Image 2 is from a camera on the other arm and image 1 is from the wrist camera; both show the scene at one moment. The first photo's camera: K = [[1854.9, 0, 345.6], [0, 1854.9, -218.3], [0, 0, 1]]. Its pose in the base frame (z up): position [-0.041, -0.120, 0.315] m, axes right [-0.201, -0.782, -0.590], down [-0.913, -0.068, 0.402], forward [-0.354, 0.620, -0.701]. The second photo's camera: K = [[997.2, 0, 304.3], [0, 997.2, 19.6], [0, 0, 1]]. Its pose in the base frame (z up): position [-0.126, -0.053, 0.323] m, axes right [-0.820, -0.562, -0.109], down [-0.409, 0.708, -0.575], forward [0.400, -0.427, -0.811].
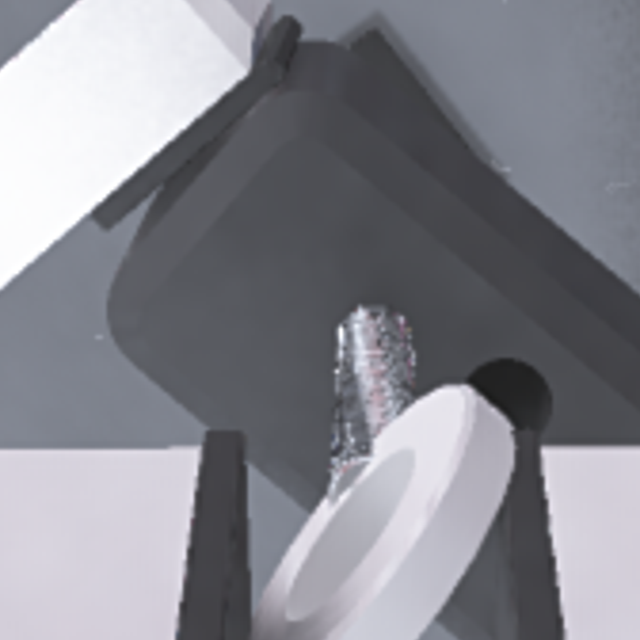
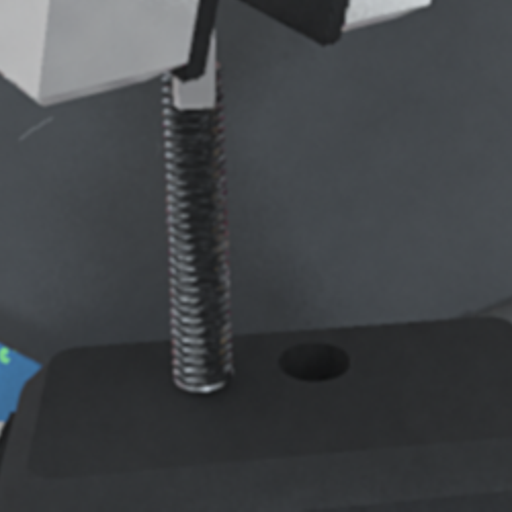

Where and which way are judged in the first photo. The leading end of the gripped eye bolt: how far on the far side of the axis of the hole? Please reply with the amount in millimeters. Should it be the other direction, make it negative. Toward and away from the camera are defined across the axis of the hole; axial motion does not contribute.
-4.3

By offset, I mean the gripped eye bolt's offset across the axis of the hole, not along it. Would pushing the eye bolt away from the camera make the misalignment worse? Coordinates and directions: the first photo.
No

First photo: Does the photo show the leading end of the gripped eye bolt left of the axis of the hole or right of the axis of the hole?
left

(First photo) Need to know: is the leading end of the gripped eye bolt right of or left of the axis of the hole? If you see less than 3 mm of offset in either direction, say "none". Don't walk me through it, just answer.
left

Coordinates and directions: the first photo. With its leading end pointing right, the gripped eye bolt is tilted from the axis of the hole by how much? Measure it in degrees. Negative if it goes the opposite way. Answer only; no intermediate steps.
-0.4

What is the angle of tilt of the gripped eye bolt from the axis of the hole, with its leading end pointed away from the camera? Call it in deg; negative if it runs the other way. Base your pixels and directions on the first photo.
+0.8
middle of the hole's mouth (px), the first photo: [505, 404]
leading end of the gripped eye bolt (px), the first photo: [375, 338]
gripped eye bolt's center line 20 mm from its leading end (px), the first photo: [374, 487]
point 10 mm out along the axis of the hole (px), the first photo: [518, 480]
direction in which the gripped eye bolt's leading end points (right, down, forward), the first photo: [0.02, -0.02, 1.00]
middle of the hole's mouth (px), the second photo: [314, 361]
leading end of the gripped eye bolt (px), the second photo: [203, 378]
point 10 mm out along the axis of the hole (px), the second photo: [313, 227]
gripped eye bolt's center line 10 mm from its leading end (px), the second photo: [198, 237]
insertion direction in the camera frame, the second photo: [0.01, 0.98, 0.20]
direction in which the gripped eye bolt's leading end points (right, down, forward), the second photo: [0.01, 0.98, 0.19]
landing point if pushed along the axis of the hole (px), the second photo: [203, 384]
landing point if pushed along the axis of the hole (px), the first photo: [375, 335]
